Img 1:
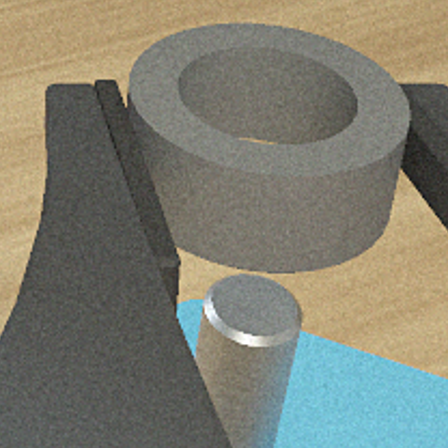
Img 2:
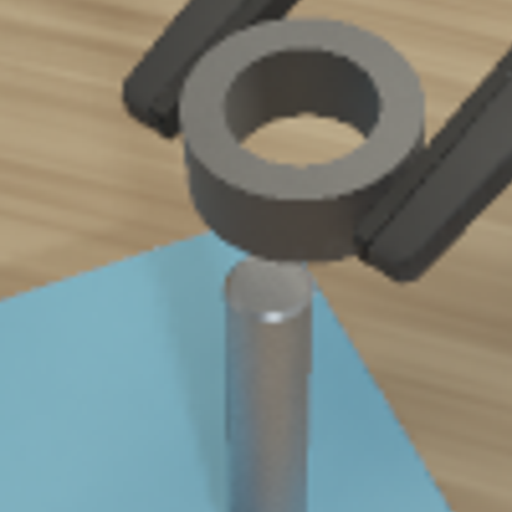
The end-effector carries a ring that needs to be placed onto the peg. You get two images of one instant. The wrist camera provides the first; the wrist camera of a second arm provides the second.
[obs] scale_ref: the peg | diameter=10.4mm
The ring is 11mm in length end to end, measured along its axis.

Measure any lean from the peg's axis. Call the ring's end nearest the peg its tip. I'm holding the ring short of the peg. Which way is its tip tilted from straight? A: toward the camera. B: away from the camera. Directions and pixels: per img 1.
A
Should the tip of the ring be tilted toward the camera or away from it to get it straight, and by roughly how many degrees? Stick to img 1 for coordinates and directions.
Away from the camera, 4.2°
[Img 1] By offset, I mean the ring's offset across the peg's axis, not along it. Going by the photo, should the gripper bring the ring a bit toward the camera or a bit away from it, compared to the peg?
A bit away from the camera, 3.2 mm.
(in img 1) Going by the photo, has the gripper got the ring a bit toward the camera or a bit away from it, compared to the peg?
A bit toward the camera, 3.2 mm.
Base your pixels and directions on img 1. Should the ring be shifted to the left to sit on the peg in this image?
No
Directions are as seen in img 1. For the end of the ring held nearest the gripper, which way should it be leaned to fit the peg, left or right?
right
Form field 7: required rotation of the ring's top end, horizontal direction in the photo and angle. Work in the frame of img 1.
Right, 1.7°
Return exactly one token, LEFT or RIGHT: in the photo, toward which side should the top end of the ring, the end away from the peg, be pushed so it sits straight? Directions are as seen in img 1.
RIGHT
